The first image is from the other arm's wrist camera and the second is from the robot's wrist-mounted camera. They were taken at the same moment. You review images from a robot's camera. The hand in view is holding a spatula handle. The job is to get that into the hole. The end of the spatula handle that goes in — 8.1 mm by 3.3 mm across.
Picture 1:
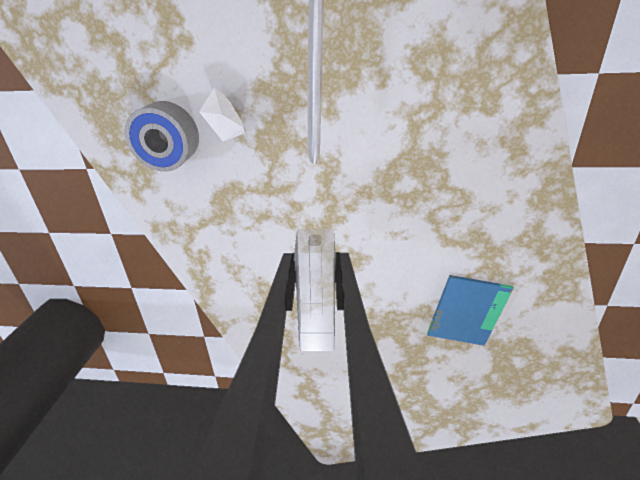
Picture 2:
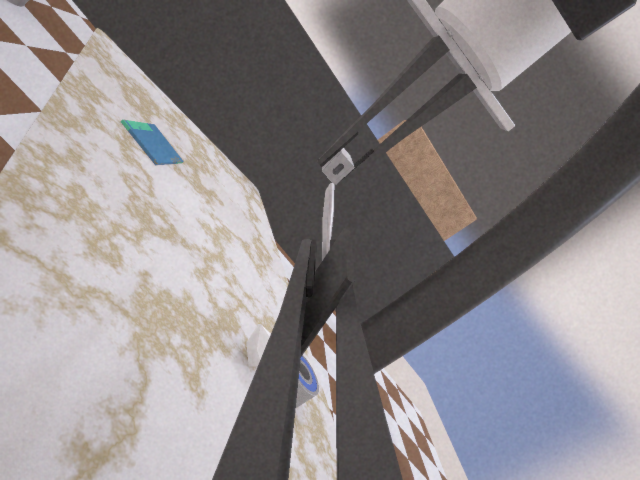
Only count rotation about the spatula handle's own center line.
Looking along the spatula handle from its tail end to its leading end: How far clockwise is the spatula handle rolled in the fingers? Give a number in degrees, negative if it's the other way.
30

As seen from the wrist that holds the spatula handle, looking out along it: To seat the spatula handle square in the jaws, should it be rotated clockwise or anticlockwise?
anticlockwise

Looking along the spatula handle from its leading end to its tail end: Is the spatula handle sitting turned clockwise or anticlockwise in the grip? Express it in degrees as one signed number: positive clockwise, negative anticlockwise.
-30

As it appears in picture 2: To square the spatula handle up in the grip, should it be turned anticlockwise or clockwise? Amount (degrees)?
30° anticlockwise
